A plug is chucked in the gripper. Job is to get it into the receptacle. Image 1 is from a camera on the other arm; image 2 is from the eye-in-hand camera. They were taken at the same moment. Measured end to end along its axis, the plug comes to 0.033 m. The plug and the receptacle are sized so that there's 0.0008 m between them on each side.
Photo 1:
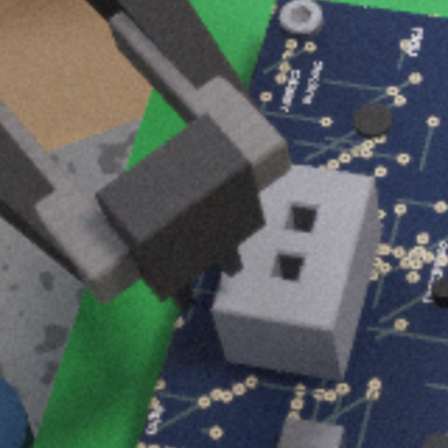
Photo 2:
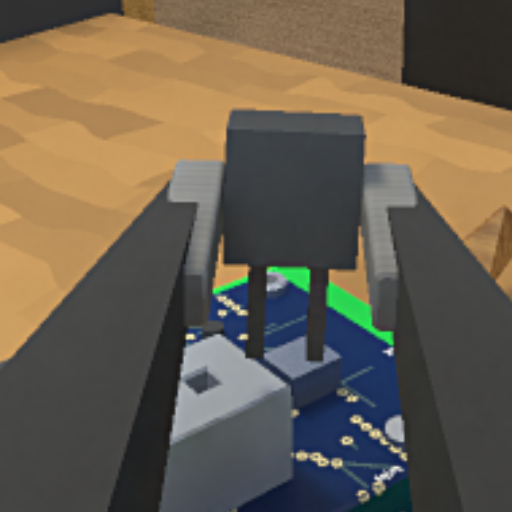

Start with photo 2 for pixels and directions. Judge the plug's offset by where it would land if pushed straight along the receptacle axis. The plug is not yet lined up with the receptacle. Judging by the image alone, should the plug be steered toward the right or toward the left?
Toward the left
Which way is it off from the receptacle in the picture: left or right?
Right
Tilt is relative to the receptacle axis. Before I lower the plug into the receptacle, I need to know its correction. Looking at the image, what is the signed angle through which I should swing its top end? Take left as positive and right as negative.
4°
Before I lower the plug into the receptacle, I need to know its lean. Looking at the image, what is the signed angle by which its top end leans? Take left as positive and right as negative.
-4°
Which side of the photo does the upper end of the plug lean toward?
The right.
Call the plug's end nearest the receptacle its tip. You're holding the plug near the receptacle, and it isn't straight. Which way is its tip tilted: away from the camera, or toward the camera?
toward
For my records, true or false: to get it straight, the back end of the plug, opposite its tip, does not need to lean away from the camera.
True
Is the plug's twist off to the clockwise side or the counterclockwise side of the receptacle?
clockwise
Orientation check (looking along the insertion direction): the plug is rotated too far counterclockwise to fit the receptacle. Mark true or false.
False
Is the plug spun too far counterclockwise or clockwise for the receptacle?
Clockwise
